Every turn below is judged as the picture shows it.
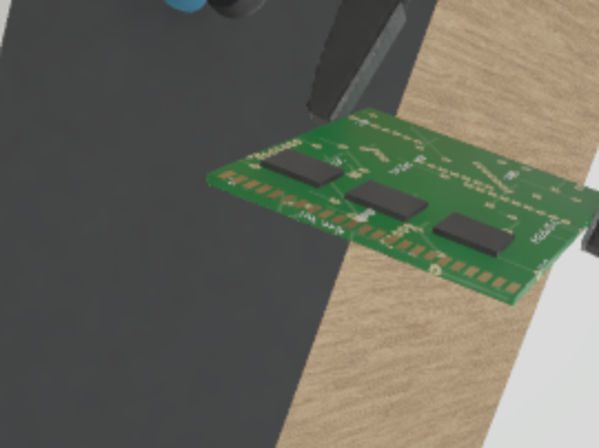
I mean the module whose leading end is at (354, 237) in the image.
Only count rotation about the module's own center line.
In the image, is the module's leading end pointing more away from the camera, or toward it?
Toward
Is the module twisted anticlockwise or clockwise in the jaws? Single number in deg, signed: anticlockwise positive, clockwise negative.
5
